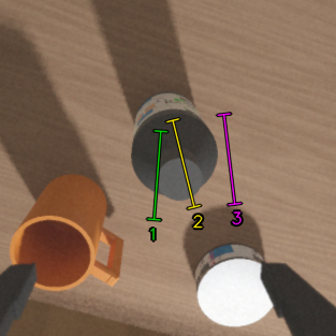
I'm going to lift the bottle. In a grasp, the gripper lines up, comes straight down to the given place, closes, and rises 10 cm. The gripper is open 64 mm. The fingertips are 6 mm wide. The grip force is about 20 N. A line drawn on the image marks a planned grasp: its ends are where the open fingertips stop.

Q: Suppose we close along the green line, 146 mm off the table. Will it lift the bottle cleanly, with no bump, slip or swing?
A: No.
